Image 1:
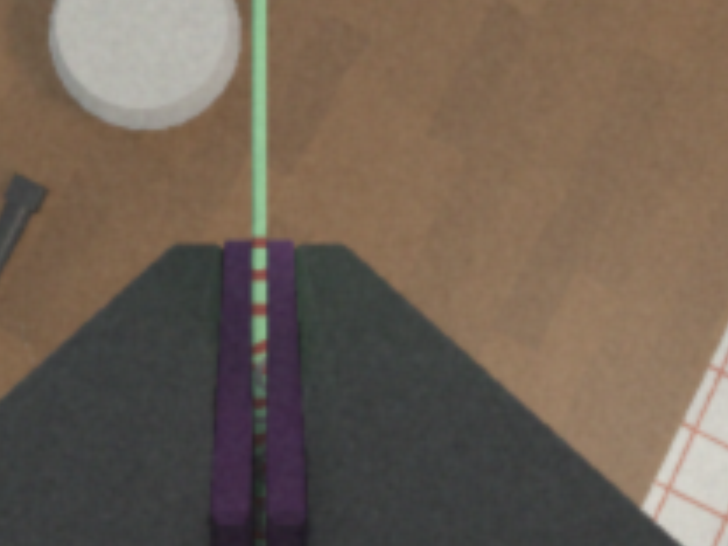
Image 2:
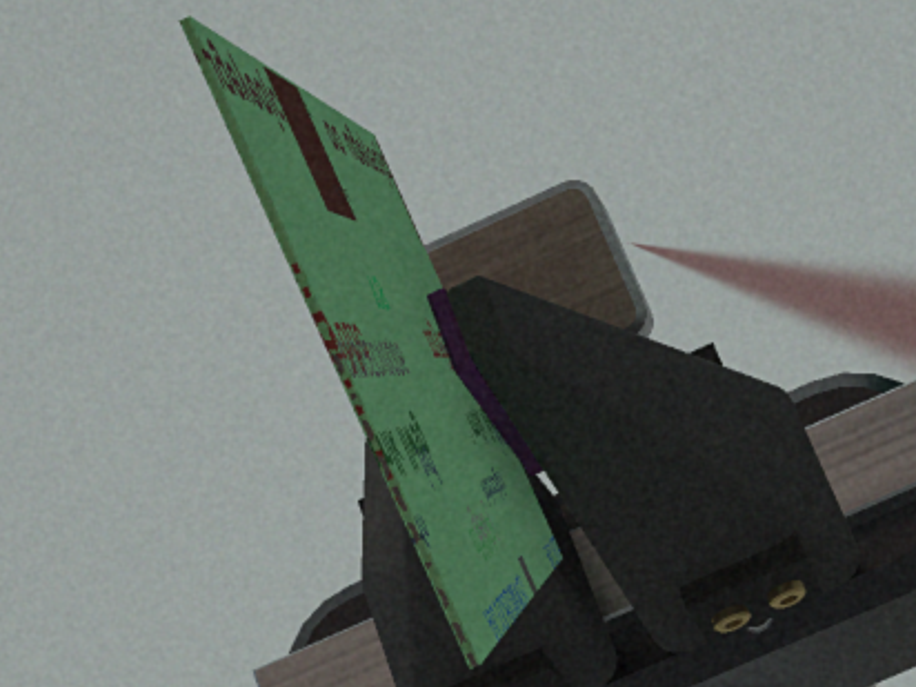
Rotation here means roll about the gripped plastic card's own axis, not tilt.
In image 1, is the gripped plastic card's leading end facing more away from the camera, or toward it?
Away
